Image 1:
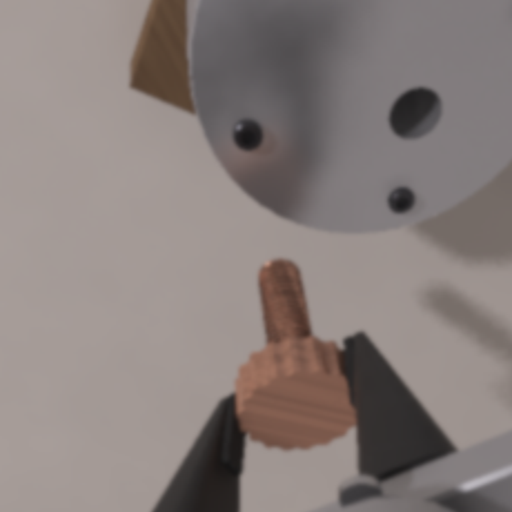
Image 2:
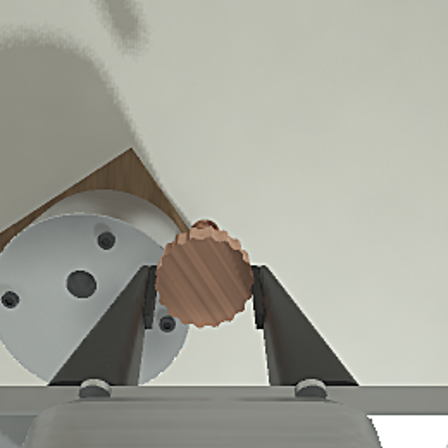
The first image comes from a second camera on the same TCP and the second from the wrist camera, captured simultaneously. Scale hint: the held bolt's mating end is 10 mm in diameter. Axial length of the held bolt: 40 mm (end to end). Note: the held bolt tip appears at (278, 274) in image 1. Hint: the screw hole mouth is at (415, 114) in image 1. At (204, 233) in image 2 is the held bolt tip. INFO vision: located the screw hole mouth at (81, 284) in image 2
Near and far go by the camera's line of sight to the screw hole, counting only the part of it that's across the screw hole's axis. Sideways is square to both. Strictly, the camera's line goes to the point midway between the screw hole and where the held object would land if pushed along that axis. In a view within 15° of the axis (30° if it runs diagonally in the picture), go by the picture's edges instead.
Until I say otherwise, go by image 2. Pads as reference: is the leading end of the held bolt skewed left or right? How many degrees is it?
0°
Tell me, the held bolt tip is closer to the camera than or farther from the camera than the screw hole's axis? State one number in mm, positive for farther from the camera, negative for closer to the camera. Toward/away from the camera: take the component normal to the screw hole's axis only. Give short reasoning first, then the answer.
Image 2: leading end at (204, 233), screw hole at (81, 284)
Image 1: leading end at (278, 274), screw hole at (415, 114)
Let g be the gap along the axis, d the offset away from image 2's camera, and s the offset to the right in image 2
s ≈ 32.0 mm
In image 2 it looks -33.0 mm out along the axis: 0.46 g + 0.87 d - 0.19 s = -33.0
In image 1 it looks 13.7 mm out along the axis: 0.52 g - 0.78 d - 0.34 s = 13.7
Solving: g = 0.5 mm, d = -31.2 mm
Answer: -31.2
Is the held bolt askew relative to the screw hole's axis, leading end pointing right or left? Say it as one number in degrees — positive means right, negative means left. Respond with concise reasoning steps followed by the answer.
Leading end at (204, 233)
30 mm back along its center line: (204, 268)
If it were straight, that would be at (204, 268)
The difference has a component of 0.0 px left
At about 3.81 px/mm, that's 0.0 / 3.81 = 0.0 mm
Its back end leans asin(0.0 / 30) = 0° that way
Answer: 0
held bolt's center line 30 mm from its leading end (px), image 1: (295, 373)
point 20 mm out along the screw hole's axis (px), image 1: (445, 171)
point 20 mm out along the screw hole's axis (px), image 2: (64, 311)
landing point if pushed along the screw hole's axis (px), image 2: (204, 233)
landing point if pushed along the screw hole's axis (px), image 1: (278, 274)
